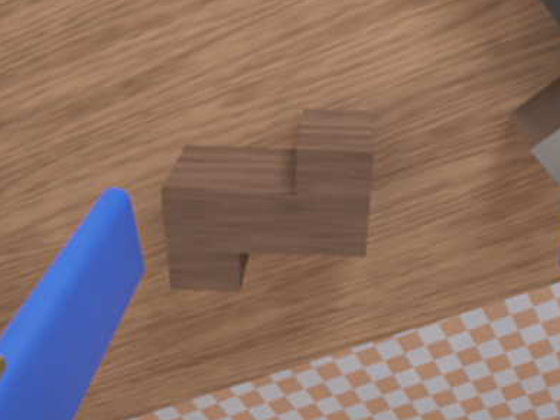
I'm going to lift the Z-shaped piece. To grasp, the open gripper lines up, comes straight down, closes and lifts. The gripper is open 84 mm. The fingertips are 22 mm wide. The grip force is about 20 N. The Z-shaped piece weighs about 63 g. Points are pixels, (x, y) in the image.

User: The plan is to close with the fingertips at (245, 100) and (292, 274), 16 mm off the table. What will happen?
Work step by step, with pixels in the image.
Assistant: Way in: clear.
The fingers overlap it by 18 mm from their tips.
Width at the pads: 30 mm
Once gripped, the pads press on it head-on.
Weight: about 63 g
Center of mass: (272, 199), 0 mm horizontally from the middle of where it's gripped
The pads can hold that.
Answer: It's held firmly, and lifts cleanly.
